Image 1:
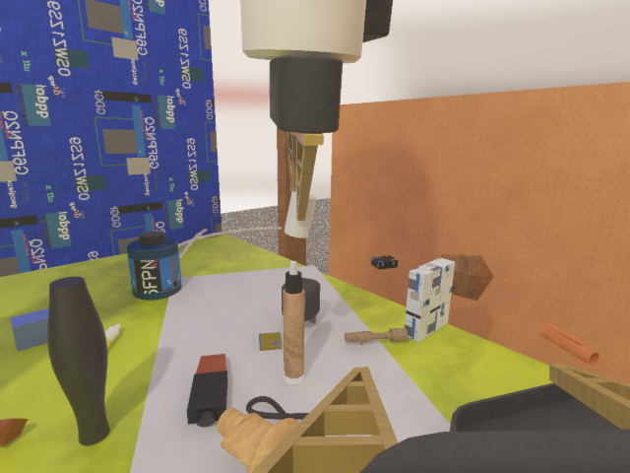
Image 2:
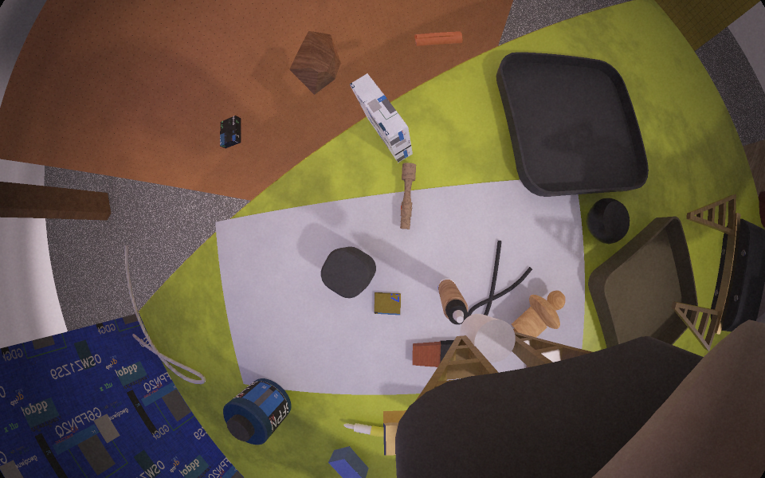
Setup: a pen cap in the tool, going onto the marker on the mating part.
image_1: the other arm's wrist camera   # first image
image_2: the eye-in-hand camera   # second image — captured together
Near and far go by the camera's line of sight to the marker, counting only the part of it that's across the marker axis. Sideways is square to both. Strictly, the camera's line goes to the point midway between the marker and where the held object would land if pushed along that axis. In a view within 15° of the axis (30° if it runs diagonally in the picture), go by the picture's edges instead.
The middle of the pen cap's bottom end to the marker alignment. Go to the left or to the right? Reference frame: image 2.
Left

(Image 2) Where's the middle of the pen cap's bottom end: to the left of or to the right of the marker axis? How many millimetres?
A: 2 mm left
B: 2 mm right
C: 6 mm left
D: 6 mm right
D

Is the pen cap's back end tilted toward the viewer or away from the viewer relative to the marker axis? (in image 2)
Toward

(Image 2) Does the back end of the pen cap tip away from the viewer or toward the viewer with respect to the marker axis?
Toward
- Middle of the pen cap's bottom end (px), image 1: x=296, y=233
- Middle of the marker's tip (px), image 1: x=293, y=261
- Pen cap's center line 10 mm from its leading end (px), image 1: x=298, y=221
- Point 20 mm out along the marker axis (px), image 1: x=293, y=237
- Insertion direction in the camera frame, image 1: [-0.01, 0.97, 0.26]
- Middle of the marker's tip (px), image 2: x=459, y=319
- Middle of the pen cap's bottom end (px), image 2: x=476, y=331
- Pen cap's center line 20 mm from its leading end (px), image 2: x=488, y=337
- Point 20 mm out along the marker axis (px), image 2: x=464, y=330
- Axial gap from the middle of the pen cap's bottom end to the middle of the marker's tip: 25 mm
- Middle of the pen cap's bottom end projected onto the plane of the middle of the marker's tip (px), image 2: x=469, y=317
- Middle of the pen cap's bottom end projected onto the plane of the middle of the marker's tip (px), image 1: x=296, y=264
